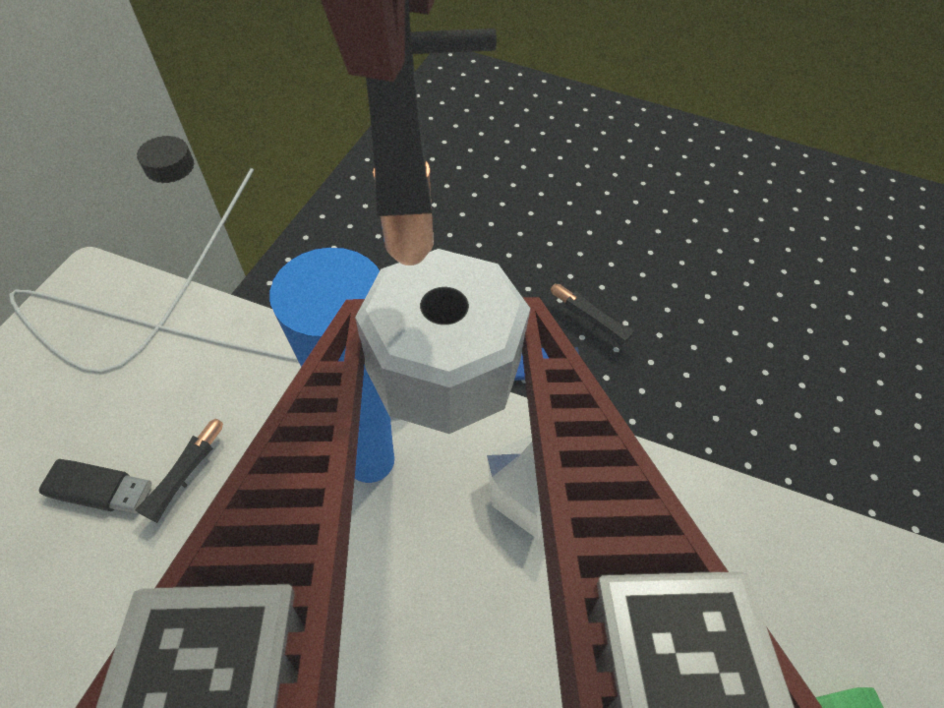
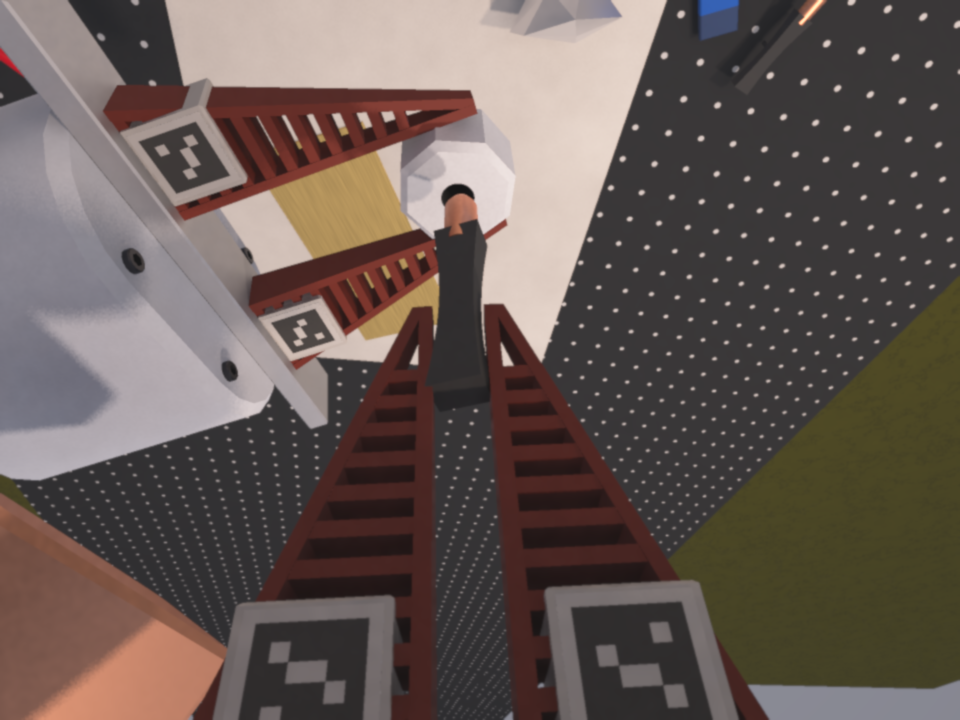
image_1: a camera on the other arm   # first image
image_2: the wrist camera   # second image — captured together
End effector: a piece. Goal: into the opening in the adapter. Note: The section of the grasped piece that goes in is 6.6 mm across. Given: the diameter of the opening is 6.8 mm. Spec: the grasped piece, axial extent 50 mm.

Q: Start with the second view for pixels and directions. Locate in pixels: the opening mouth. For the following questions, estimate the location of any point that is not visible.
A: (457, 198)

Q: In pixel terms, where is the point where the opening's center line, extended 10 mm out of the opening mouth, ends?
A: (459, 225)

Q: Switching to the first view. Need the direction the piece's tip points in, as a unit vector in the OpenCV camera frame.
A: [-0.01, 0.53, 0.85]

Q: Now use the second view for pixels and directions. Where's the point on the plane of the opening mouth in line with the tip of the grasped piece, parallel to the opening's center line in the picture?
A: (459, 177)

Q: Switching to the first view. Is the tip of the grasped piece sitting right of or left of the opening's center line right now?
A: Left

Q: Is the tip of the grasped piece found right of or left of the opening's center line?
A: Left

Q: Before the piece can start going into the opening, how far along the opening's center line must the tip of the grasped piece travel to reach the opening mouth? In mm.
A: 9 mm

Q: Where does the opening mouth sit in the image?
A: (444, 305)

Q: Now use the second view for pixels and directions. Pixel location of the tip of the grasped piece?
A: (461, 203)

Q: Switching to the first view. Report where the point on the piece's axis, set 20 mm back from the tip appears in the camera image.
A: (397, 132)

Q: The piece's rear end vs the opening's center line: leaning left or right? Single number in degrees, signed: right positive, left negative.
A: -2

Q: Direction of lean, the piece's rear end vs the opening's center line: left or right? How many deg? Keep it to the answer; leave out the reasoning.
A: Left, 2 deg

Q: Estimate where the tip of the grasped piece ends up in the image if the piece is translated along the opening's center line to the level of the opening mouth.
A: (413, 296)

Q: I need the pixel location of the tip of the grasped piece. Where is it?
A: (410, 253)

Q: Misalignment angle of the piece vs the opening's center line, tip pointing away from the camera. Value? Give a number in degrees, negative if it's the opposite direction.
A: +2

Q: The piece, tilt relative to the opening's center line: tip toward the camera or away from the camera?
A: Away

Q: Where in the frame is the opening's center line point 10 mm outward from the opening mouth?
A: (444, 259)

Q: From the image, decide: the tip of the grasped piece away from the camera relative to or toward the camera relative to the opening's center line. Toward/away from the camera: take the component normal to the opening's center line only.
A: Away

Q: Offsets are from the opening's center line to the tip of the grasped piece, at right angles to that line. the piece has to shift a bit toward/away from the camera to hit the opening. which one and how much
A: toward, 2 mm

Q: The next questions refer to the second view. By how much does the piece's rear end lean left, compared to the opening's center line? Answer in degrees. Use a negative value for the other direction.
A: +2
